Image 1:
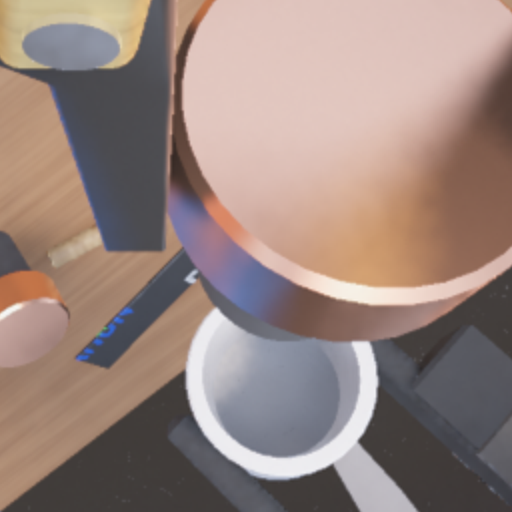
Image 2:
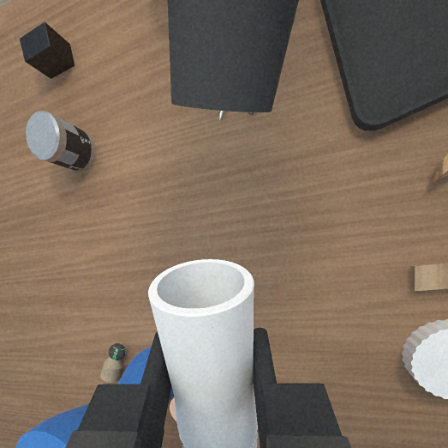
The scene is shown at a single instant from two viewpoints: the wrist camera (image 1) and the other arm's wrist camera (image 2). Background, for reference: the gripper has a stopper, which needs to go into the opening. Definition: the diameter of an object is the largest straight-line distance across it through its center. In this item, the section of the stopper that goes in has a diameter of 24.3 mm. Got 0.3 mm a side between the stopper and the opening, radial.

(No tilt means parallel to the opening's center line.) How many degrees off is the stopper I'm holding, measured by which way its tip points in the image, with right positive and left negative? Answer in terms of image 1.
-9°

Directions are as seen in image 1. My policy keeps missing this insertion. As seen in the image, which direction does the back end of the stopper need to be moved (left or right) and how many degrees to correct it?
Left, 9 degrees
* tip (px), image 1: (281, 253)
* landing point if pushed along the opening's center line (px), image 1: (276, 300)
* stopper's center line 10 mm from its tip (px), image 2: (227, 44)
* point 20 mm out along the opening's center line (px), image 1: (283, 364)
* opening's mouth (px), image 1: (280, 375)

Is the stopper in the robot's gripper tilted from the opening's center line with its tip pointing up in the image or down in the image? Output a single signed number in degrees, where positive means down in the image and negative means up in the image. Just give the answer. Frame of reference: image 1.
+6
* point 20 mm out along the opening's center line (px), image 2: (191, 211)
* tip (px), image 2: (221, 107)

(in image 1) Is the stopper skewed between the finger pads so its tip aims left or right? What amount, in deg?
left, 3°
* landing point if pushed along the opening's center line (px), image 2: (229, 266)
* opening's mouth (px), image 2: (200, 282)

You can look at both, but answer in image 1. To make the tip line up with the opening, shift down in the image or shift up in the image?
down

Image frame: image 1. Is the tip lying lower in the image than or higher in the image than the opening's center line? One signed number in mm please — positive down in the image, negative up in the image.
-12
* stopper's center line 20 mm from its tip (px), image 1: (315, 196)

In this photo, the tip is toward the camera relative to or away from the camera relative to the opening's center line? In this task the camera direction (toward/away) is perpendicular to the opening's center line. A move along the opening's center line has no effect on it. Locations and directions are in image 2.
away

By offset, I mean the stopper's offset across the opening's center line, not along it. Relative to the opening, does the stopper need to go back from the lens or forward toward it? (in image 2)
Forward toward the lens, 8 mm.
